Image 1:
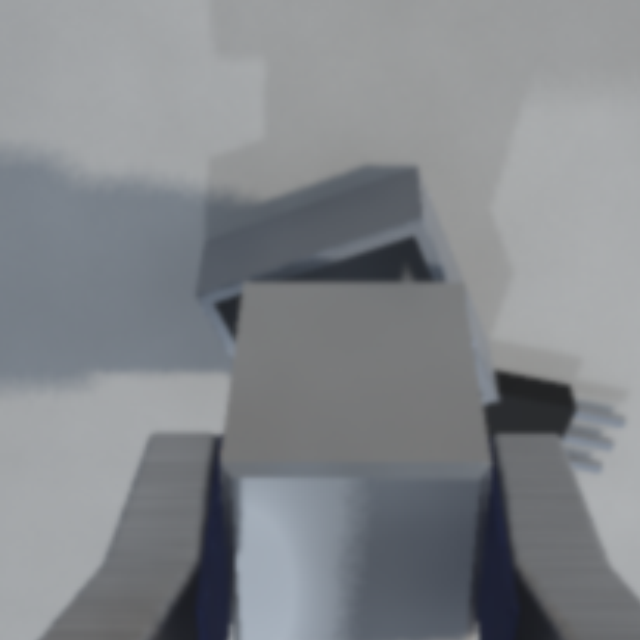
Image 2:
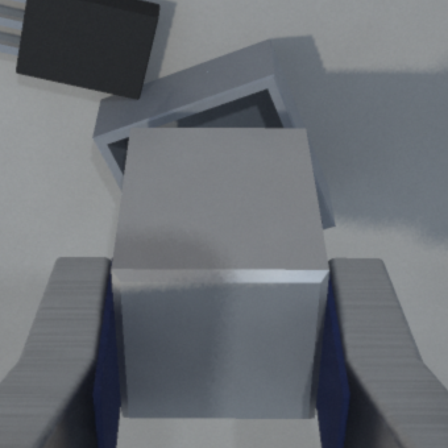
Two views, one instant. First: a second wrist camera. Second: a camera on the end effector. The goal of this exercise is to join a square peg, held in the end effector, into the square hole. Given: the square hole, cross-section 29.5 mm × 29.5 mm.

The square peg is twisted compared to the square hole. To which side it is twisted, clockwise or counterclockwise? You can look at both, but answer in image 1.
Clockwise
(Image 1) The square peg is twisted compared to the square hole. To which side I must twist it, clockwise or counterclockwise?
Counterclockwise
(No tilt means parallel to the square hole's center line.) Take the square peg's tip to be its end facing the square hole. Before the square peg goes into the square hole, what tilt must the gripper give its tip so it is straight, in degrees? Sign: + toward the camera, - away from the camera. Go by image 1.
+2°
